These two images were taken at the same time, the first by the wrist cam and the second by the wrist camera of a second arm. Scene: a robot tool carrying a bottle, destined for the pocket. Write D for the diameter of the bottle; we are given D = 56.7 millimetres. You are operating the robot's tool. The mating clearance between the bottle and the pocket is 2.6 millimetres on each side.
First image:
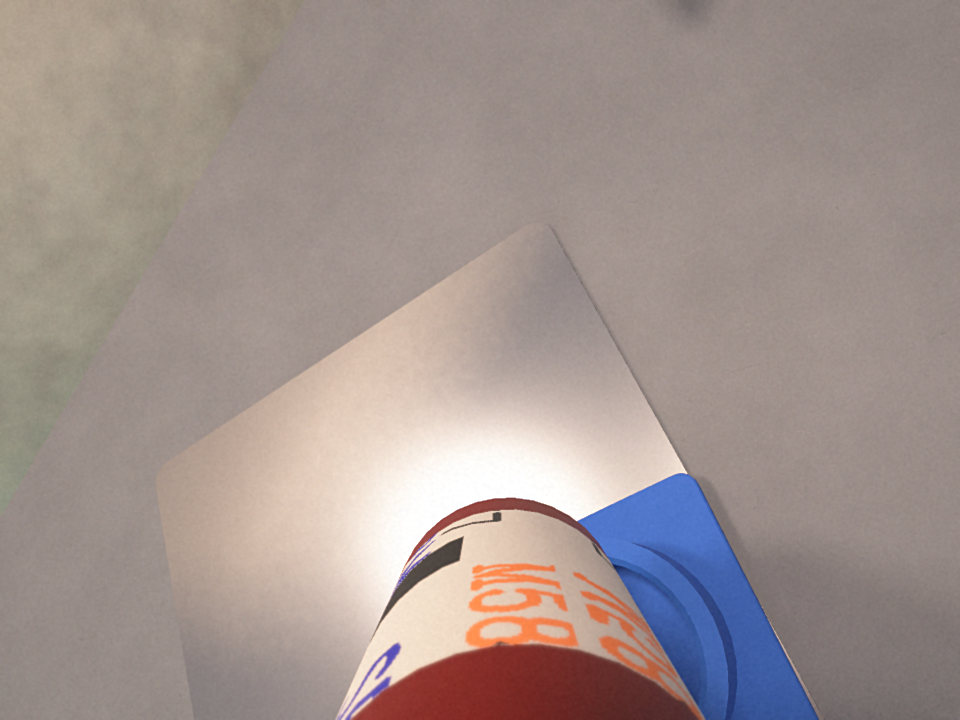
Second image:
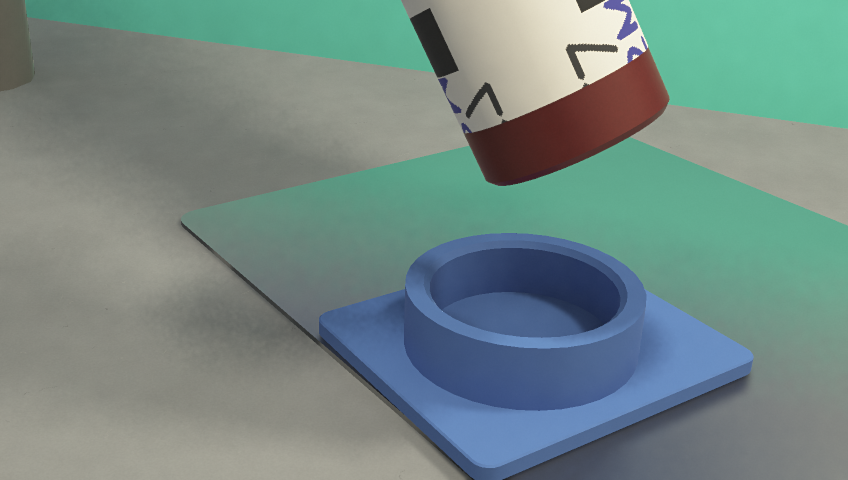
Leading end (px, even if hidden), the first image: [507, 606]
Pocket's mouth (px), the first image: [597, 665]
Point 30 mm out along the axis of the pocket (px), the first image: [565, 675]
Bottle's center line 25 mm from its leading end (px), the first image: [510, 646]
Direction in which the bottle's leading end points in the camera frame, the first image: [0.00, 0.00, 1.00]
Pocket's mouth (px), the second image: [524, 284]
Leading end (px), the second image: [578, 144]
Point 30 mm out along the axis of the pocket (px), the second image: [531, 200]
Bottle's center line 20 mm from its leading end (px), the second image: [549, 80]
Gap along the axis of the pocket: 0.0549 m
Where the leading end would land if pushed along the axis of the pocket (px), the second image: [561, 310]
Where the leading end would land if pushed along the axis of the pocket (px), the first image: [576, 603]

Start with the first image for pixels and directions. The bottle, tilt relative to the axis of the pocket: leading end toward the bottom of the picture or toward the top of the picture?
Up

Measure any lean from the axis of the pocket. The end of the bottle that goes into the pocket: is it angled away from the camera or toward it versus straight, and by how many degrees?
Away from the camera, 21°

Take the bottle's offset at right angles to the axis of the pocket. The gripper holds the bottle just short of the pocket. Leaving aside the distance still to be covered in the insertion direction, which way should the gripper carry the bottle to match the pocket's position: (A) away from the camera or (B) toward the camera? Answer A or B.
B

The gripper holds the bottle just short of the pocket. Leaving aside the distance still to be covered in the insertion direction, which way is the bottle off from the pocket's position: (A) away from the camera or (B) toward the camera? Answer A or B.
A

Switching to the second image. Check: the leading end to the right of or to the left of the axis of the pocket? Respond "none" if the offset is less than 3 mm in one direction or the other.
Right

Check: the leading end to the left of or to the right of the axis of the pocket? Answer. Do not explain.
Right

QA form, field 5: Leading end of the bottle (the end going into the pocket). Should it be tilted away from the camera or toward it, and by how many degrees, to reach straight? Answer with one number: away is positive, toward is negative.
10°

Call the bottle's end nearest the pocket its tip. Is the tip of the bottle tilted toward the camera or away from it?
toward
